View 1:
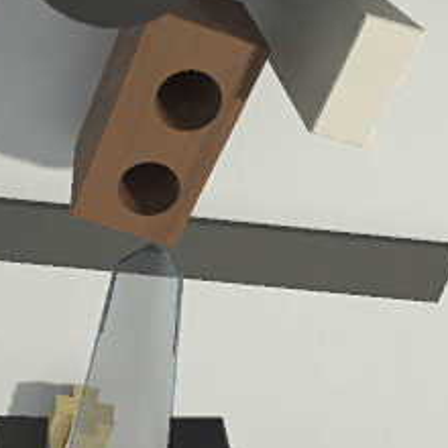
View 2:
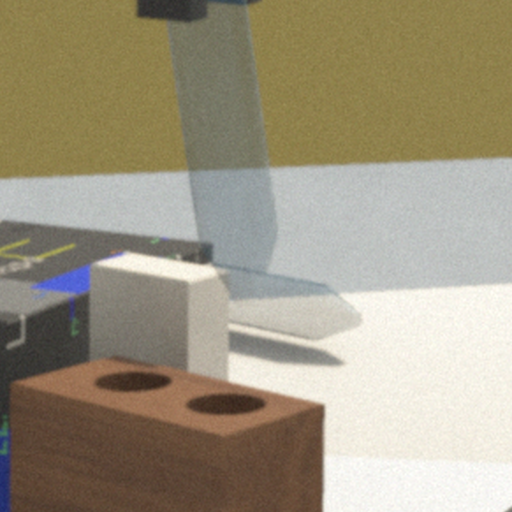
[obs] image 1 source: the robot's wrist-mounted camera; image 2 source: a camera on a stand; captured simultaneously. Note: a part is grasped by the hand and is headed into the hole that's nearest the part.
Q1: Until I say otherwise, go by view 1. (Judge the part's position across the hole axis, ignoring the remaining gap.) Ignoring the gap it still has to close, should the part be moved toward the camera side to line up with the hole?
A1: Yes
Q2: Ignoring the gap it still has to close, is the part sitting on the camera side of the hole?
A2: No
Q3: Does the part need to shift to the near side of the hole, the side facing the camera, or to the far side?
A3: near
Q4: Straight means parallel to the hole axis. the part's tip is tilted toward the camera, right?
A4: no
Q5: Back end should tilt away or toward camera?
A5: away
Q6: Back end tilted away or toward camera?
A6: toward
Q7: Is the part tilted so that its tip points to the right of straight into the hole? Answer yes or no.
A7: yes
